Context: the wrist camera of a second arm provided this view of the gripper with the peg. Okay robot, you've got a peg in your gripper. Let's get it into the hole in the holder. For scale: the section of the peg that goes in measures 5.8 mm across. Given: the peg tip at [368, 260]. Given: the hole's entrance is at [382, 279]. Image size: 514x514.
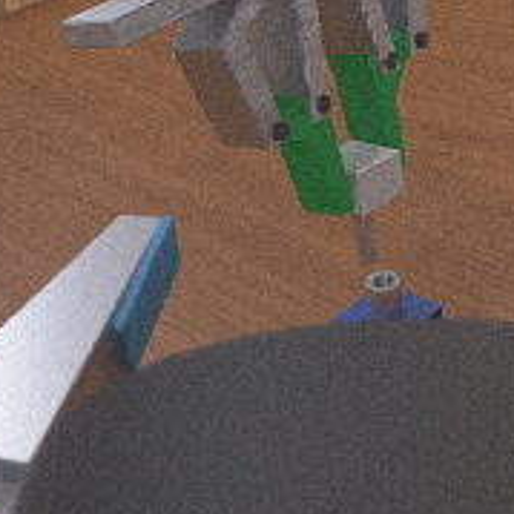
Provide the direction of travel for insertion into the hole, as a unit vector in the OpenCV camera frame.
[0.10, 0.90, 0.42]

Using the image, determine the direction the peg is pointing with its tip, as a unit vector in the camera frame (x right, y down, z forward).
[0.11, 0.94, 0.32]

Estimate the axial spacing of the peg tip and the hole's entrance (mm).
12.7 mm

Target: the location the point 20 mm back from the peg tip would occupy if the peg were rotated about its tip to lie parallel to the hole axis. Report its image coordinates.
[360, 199]

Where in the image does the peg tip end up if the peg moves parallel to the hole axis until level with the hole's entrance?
[373, 296]

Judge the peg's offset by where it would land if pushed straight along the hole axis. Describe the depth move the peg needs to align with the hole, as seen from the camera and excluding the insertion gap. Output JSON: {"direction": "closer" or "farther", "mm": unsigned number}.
{"direction": "farther", "mm": 7.4}

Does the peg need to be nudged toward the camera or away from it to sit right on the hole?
Away from it

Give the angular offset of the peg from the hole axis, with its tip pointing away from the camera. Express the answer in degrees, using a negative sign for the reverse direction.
-6

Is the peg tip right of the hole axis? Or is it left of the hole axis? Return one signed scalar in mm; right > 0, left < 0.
-3.2

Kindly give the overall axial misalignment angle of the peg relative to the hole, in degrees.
6°

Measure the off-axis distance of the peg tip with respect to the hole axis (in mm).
8.1 mm
